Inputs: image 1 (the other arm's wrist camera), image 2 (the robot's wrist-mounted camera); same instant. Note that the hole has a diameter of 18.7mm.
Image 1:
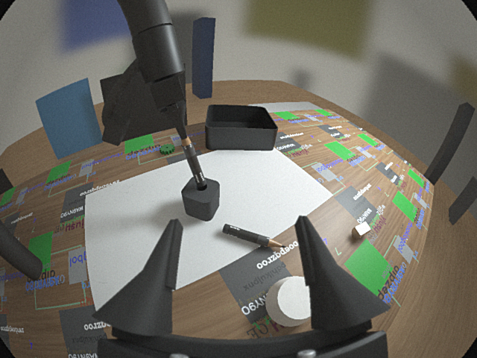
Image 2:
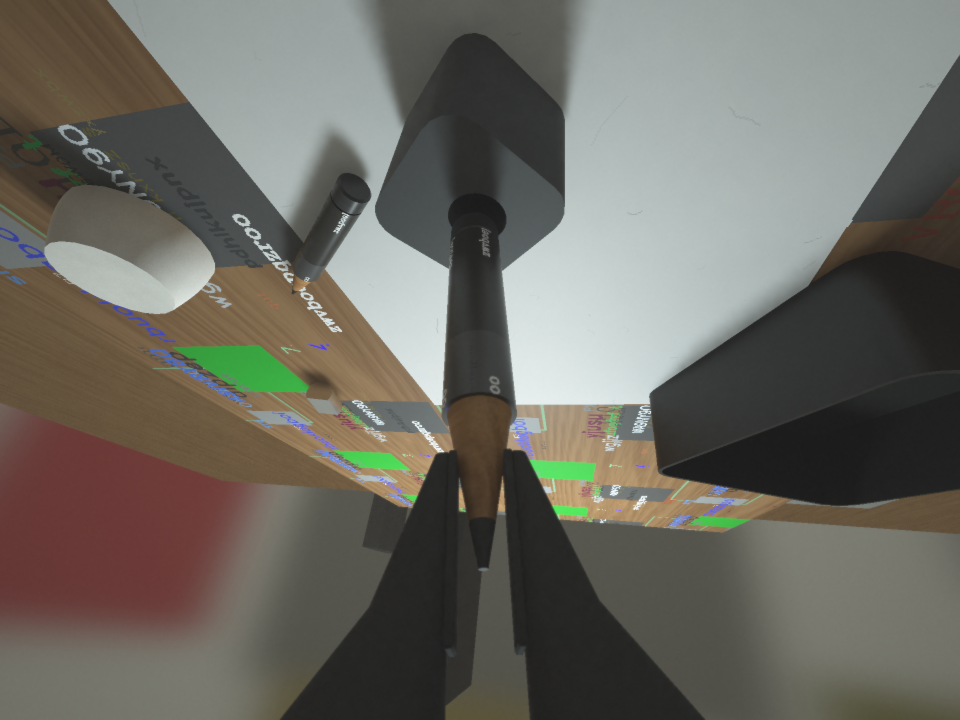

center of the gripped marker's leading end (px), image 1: (201, 184)
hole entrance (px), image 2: (477, 218)
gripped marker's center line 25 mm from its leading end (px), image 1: (196, 170)
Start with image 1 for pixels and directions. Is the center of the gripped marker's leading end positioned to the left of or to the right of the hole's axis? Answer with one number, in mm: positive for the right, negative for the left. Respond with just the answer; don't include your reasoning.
1.3
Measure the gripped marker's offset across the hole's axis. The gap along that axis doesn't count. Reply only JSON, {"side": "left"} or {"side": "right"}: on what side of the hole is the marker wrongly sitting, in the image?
{"side": "right"}
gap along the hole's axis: 5.1 mm
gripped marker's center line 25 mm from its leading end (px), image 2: (475, 280)
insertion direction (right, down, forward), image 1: [-0.08, 0.74, 0.67]
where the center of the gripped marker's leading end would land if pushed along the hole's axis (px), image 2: (476, 222)
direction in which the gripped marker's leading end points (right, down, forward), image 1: [0.17, 0.76, 0.62]
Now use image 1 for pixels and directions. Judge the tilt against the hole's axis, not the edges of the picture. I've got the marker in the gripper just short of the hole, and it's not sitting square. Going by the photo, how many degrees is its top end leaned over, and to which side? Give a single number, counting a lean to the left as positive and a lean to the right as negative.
14°
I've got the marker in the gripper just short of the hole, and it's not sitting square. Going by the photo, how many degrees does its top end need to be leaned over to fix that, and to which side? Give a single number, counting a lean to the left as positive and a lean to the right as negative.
-14°
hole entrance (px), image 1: (201, 186)
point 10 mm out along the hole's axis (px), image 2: (473, 241)
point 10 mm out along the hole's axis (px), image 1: (200, 181)
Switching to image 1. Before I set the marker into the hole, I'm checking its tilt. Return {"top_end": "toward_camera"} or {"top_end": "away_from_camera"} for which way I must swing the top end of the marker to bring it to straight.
{"top_end": "toward_camera"}
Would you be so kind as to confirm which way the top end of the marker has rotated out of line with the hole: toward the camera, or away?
Away
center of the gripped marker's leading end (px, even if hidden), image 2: (474, 233)
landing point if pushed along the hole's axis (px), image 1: (202, 186)
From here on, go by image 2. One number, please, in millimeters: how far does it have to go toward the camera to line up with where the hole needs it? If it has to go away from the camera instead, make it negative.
+1.3 mm
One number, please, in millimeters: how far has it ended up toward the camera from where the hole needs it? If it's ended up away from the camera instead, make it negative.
-1.3 mm
